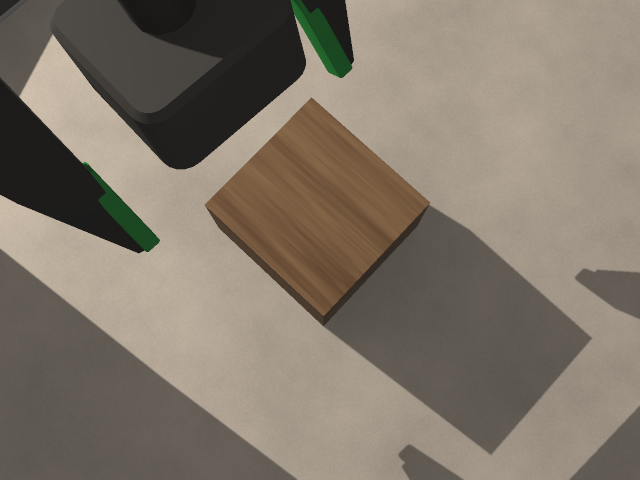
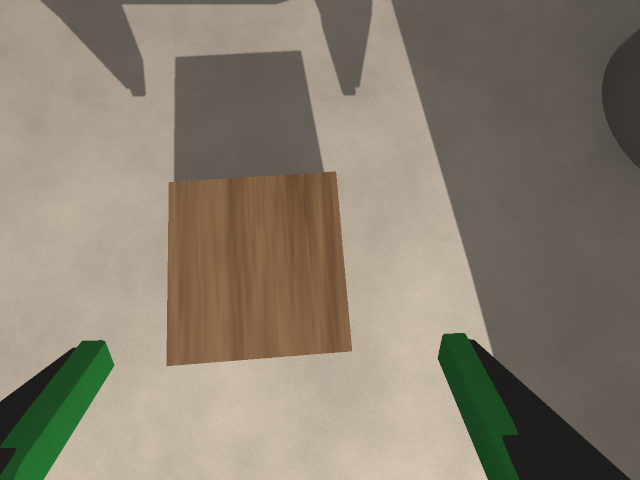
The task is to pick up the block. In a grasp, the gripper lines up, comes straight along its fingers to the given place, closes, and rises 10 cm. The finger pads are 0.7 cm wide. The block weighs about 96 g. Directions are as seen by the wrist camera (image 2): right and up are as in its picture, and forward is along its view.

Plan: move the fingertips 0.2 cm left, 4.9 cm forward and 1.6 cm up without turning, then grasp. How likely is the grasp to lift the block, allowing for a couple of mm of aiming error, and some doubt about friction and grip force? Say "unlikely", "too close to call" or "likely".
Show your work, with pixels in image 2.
Open fingertips: [177, 272] and [393, 269]
Their height above the table: 2.1 cm
Way in: clear.
The fingers overlap it by 3.1 cm from their tips.
Width at the pads: 6.1 cm
Once gripped, the pads press on it head-on.
Weight: about 96 g
Center of mass: [264, 270]
The pads can hold that.
Answer: likely
